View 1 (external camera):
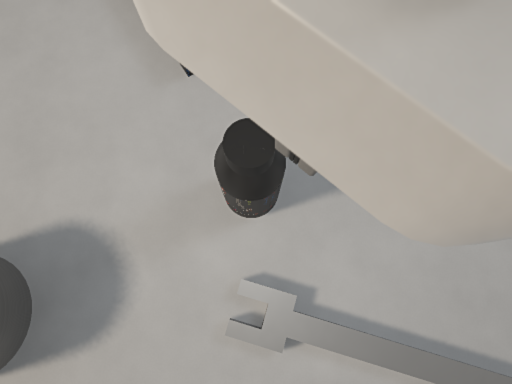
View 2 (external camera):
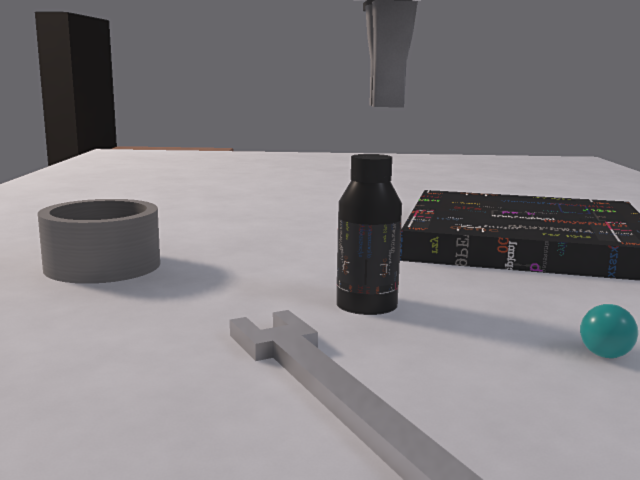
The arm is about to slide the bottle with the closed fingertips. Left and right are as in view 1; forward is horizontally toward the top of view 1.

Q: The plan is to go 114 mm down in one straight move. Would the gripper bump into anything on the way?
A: Yes
